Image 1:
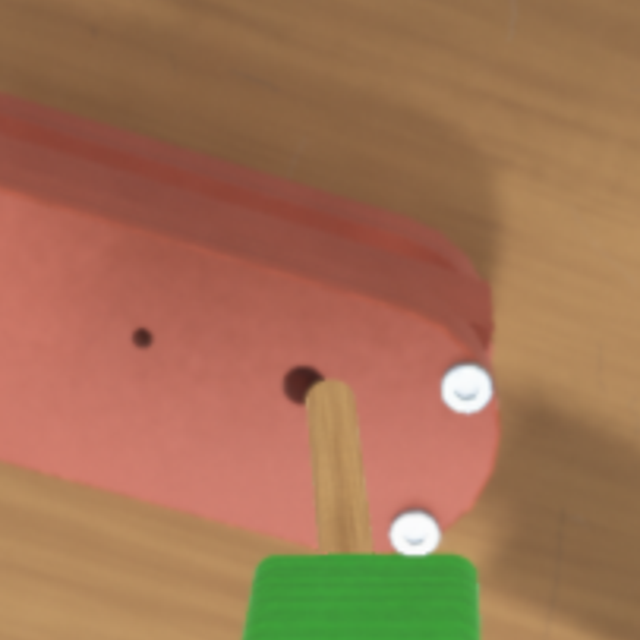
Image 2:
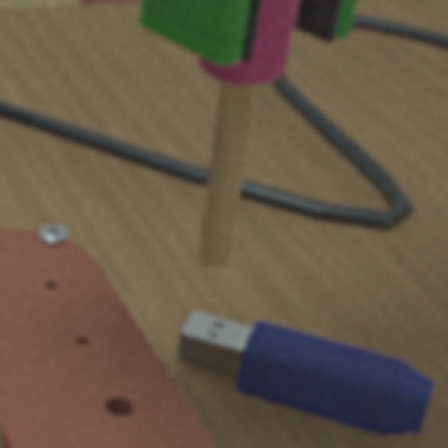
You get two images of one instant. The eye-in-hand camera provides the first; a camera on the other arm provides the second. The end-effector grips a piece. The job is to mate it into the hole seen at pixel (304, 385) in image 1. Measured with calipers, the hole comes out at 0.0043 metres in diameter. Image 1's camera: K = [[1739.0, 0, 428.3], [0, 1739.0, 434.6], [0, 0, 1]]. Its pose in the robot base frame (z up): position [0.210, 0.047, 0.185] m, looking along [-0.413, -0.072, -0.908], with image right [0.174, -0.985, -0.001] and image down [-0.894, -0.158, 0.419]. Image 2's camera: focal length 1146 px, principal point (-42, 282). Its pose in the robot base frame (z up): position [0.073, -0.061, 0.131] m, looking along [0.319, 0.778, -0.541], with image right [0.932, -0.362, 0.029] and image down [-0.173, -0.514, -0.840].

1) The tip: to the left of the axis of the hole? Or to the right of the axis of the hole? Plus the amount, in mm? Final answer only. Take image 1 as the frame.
2.6 mm right
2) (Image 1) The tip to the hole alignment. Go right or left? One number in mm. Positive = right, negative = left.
-2.6
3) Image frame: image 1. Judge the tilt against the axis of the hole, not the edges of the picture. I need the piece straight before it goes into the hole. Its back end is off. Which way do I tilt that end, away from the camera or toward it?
Toward the camera.
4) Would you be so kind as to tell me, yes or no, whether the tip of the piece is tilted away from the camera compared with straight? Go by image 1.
No
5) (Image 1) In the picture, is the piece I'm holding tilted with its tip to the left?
Yes
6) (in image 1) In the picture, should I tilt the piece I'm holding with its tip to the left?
No
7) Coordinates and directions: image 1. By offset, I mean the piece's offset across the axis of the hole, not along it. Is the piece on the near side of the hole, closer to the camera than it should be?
Yes
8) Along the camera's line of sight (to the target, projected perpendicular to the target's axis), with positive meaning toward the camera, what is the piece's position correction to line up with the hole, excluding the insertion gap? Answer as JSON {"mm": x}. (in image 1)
{"mm": -9.6}
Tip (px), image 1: (330, 400)
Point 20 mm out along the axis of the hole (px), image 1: (288, 476)
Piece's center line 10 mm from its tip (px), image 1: (337, 468)
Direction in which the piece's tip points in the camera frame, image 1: [-0.10, -0.54, 0.84]
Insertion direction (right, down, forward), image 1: [0.00, -0.42, 0.91]
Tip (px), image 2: (212, 258)
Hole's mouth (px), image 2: (119, 406)
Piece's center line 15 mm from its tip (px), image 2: (226, 165)
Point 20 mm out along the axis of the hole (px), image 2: (135, 288)
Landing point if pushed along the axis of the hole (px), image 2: (187, 402)
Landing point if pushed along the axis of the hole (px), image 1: (344, 298)
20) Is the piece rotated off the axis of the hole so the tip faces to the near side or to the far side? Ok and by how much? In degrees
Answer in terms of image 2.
10 deg to the far side
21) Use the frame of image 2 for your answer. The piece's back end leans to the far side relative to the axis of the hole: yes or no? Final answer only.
No
